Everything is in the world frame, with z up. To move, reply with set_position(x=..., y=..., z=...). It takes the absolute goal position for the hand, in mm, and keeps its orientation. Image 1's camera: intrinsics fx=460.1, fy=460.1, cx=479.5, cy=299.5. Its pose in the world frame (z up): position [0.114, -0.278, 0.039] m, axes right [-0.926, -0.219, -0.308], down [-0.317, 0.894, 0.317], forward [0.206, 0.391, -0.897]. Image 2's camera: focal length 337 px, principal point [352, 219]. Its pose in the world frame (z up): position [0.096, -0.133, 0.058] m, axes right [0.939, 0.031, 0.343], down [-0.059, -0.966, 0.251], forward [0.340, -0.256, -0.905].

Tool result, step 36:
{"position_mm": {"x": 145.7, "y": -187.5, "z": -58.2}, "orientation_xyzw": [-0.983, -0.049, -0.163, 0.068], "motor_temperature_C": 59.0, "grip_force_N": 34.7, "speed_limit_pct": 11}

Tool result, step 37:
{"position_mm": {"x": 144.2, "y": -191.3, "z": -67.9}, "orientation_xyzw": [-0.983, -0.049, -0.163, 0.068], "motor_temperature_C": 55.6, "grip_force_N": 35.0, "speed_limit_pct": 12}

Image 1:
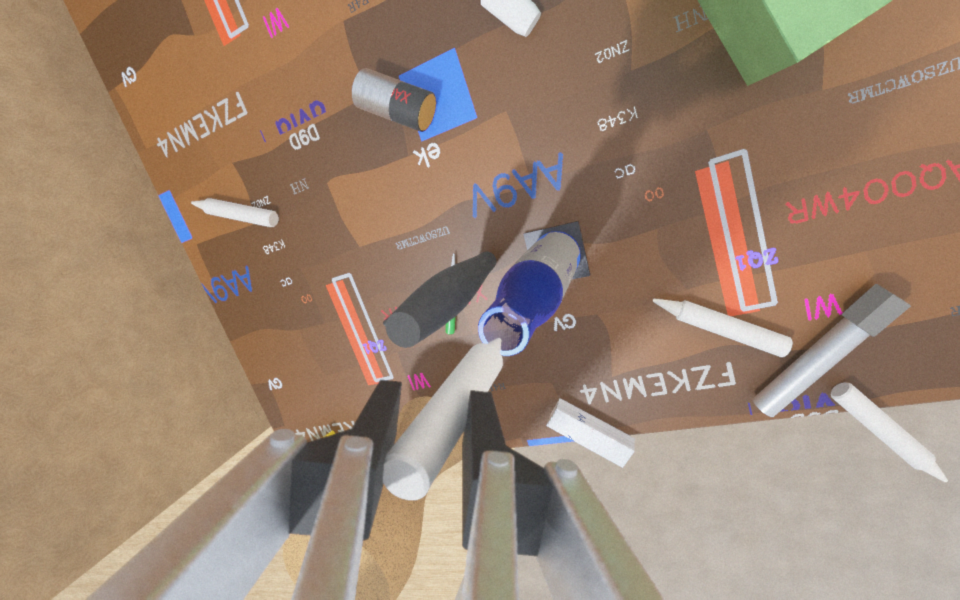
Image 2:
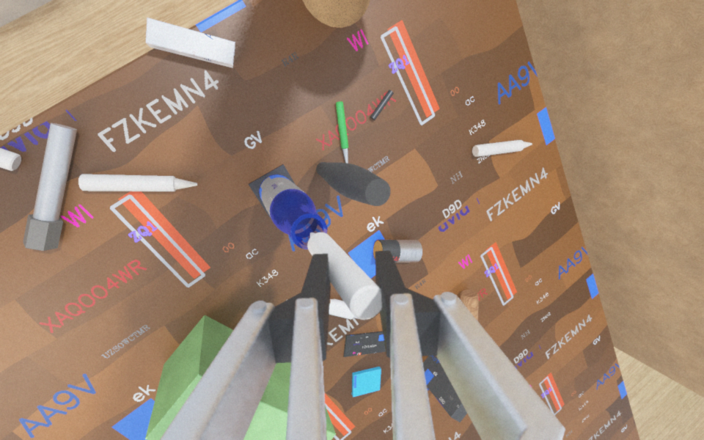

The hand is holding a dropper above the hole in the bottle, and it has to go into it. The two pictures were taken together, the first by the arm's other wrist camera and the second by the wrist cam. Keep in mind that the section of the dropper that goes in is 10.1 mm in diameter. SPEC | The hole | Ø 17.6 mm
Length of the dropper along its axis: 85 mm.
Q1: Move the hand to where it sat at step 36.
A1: set_position(x=145.7, y=-187.5, z=-58.2)
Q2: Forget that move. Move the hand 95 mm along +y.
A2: set_position(x=144.2, y=-96.3, z=-67.9)
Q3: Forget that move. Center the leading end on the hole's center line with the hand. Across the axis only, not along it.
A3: set_position(x=144.6, y=-192.0, z=-67.9)
